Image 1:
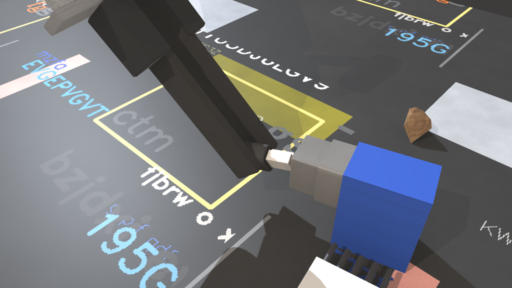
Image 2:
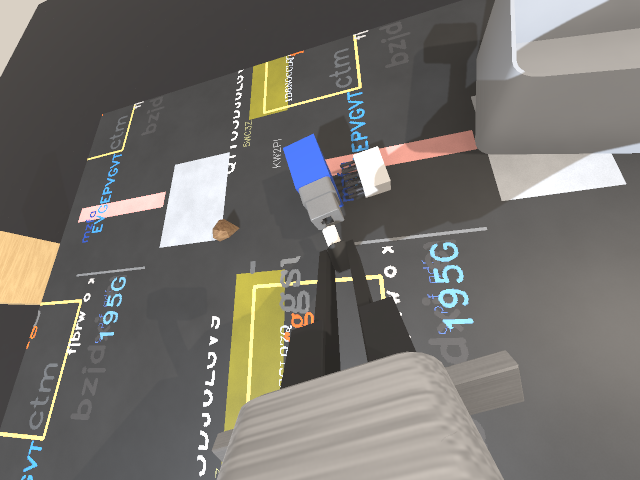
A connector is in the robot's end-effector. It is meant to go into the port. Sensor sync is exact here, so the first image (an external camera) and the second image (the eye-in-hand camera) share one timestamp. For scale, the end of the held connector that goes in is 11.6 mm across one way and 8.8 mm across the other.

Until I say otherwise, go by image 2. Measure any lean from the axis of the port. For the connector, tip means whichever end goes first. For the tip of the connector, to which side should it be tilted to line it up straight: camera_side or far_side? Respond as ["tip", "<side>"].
["tip", "far_side"]

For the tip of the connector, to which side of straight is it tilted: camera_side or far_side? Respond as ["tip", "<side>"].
["tip", "camera_side"]

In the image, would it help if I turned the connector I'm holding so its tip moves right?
Yes

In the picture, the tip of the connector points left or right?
left

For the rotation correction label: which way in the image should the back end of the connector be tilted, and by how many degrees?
Left, 1.9°

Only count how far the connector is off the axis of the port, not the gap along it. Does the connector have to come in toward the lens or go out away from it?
in

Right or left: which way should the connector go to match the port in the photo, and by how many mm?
Right, 1.7 mm

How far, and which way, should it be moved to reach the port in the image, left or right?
1.7 mm right
